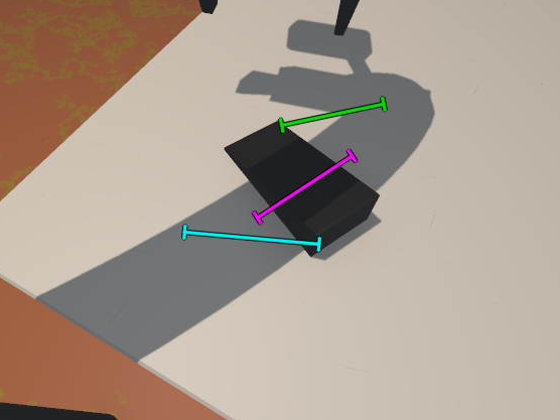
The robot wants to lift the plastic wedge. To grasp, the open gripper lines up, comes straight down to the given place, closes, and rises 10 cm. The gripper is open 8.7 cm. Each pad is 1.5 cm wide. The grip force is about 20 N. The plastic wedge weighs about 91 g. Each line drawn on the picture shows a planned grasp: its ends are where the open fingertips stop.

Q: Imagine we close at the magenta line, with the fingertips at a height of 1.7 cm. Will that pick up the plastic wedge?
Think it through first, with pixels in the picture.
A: Open fingertips: [257, 217] and [352, 155]
Way in: clear.
The fingers overlap it by 0.7 cm from their tips.
Width at the pads: 5.1 cm
Once gripped, the pads press on it head-on.
Weight: about 91 g
Center of mass: [306, 189], 0.1 cm horizontally from the middle of where it's gripped
The pads can hold that.
Answer: Yes.
